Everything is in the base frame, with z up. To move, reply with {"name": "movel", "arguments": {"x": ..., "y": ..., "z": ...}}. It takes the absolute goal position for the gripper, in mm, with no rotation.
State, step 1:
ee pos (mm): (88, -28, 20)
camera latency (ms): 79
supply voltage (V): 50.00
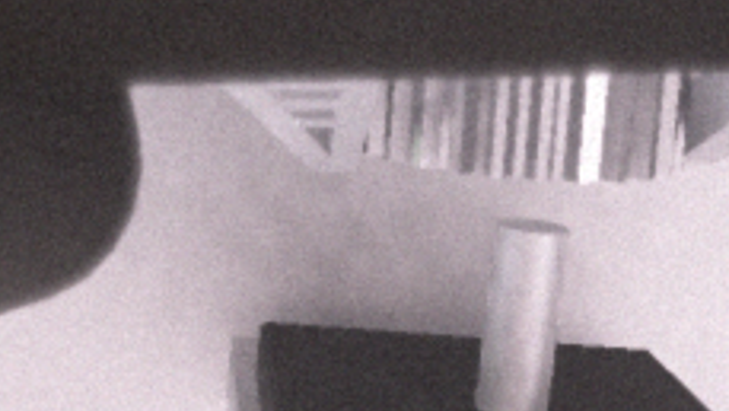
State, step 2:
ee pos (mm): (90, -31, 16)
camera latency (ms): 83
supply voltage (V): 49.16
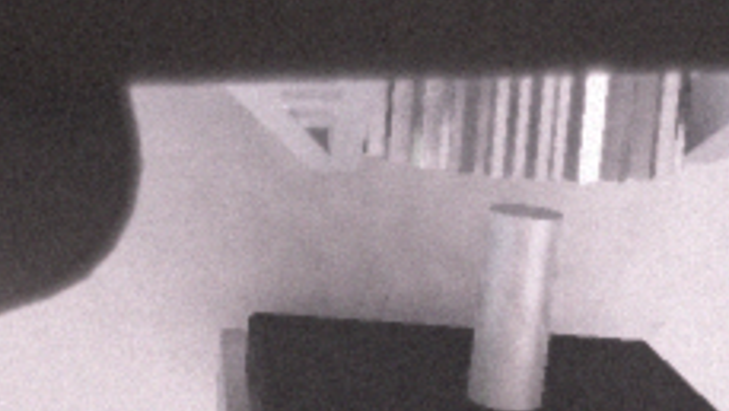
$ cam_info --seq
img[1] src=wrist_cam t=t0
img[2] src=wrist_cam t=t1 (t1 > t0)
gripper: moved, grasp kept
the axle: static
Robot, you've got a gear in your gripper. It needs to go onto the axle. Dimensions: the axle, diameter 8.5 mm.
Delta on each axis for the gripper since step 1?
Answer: (2, -3, -4)
